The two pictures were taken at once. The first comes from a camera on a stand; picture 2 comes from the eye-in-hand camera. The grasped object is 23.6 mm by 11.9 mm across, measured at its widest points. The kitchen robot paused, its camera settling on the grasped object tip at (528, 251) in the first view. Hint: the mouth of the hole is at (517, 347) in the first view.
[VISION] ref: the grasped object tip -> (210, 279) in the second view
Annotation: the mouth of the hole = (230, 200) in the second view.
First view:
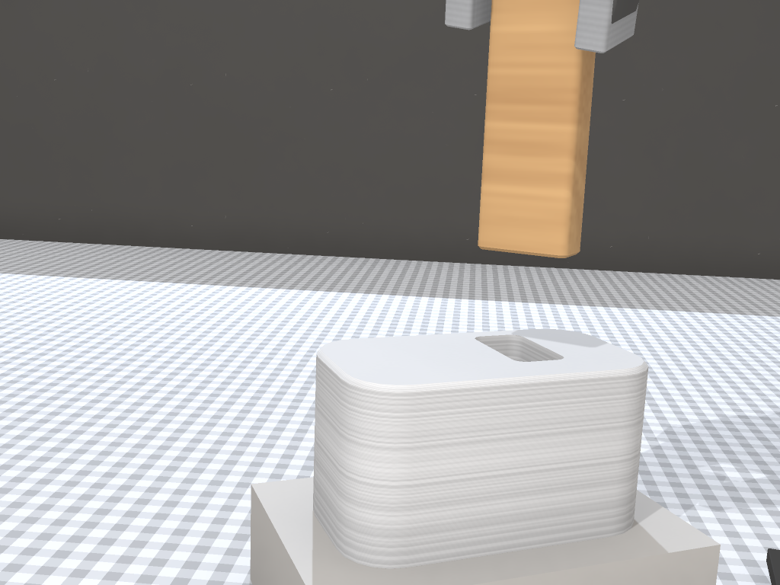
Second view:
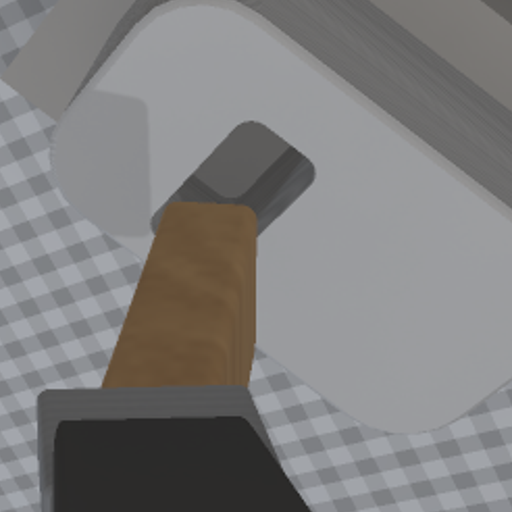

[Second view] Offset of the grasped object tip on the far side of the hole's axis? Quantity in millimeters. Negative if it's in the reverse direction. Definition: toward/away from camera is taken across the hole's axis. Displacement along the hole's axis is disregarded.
-1.3

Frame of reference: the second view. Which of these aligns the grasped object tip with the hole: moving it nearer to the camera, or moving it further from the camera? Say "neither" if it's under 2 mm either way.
neither

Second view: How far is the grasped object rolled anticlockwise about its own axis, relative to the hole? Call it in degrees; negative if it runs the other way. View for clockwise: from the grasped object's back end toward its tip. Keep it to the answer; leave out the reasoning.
39

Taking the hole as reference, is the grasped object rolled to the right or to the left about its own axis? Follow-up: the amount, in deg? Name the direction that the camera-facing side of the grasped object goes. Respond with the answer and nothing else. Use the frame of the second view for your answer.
left, 39°
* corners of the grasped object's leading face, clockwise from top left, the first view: (478, 248), (495, 244), (578, 253), (563, 258)
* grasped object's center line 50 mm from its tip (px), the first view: (542, 43)
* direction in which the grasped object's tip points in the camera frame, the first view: [-0.04, 0.98, 0.19]
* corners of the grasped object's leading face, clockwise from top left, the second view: (169, 203), (251, 207), (250, 351), (173, 344)
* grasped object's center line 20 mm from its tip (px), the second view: (188, 366)
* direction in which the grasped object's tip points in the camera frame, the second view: [0.29, -0.46, 0.84]
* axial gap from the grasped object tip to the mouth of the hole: 25.0 mm
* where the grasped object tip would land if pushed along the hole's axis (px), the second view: (233, 193)
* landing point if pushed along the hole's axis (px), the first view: (521, 348)
